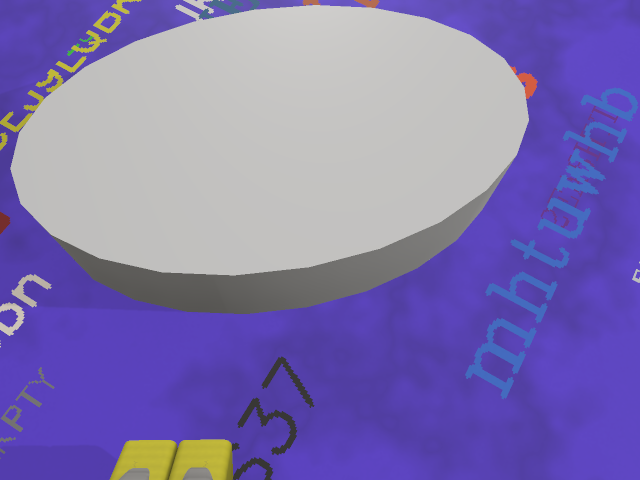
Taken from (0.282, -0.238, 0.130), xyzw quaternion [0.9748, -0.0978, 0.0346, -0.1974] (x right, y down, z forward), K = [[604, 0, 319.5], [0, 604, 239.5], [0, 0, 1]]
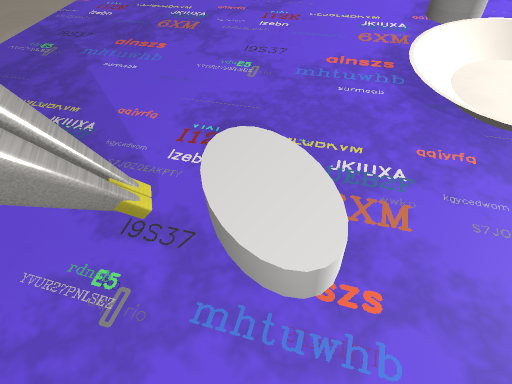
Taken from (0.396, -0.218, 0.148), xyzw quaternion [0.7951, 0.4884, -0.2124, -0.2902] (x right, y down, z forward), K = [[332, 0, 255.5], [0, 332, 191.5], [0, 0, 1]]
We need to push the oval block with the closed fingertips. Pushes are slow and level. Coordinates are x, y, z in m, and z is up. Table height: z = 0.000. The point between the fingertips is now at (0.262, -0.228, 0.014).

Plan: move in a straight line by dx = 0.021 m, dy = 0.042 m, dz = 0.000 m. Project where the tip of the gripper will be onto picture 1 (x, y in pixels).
(256, 229)

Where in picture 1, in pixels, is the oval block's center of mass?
(280, 158)

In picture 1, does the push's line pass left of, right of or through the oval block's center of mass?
Through it

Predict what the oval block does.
It slides along with almost no turn.

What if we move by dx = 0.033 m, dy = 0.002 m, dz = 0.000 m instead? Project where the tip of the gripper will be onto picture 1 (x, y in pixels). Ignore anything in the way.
(354, 412)

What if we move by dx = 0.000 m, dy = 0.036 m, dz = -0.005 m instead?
(163, 282)

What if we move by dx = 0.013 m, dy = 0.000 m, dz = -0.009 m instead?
(255, 448)

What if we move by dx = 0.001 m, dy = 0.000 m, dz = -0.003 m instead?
(185, 460)

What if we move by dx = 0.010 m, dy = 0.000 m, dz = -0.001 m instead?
(237, 445)
